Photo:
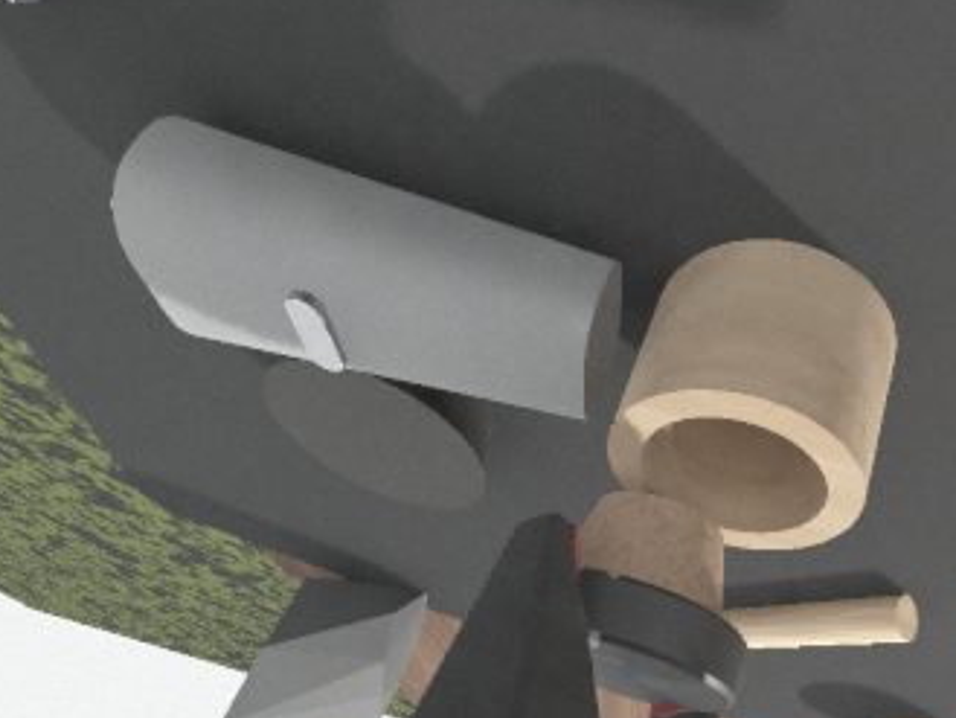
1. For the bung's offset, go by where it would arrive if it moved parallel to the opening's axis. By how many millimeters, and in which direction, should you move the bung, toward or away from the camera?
16 mm toward the camera
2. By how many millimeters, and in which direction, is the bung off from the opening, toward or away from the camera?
16 mm away from the camera
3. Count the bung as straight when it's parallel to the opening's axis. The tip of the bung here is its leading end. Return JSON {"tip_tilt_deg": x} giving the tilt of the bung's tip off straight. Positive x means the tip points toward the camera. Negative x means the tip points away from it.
{"tip_tilt_deg": 6}
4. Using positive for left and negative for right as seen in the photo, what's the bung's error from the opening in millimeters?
+9 mm
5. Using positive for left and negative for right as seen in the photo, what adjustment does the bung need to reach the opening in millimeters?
-9 mm
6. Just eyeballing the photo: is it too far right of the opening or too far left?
It's too far left.
